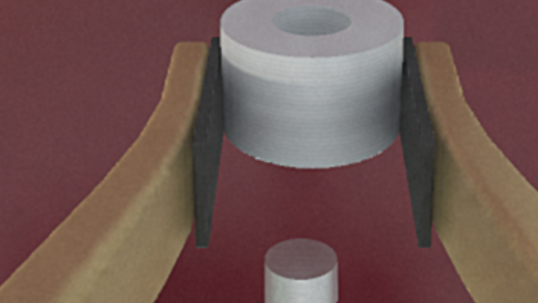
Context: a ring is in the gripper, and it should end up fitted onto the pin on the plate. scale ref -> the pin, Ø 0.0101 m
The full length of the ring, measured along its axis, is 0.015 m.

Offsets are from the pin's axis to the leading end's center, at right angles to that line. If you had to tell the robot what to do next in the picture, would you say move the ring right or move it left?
I'd say move it left.
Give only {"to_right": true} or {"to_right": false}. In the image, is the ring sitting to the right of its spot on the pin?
{"to_right": true}
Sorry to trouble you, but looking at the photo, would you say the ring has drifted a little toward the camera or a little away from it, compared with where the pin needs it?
away
